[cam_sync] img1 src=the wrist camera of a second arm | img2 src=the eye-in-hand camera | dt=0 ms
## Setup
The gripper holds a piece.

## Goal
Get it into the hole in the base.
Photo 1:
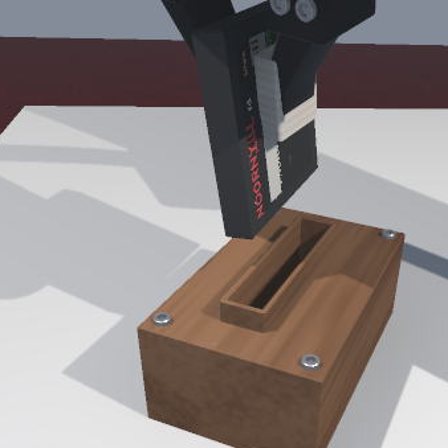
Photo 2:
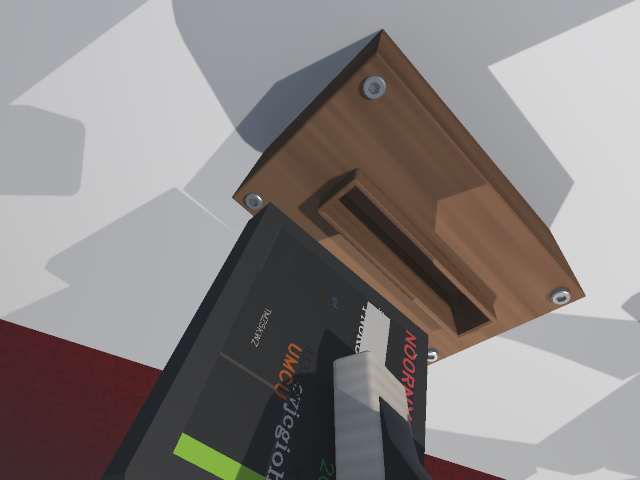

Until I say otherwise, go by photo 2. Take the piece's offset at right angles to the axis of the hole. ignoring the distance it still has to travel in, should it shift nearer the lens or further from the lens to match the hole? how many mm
further from the lens, 4.5 mm

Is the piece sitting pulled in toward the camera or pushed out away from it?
Pulled in toward the camera, 4.5 mm.

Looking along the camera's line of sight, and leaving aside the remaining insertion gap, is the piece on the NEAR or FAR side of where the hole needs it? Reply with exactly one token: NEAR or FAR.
NEAR

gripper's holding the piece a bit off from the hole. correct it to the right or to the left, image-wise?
to the right

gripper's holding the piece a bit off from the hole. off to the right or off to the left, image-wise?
to the left

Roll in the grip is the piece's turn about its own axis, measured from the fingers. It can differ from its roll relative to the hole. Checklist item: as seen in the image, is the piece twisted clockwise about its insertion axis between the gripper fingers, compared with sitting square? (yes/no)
No

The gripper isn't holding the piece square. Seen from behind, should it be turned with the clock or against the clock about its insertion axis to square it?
It should be turned with the clock.

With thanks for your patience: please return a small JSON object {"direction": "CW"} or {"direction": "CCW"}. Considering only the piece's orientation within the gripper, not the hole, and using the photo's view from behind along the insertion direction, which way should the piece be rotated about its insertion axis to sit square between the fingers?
{"direction": "CW"}

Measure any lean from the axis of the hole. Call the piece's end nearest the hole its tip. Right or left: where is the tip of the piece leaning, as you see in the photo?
right

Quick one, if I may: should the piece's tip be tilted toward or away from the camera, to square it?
Away
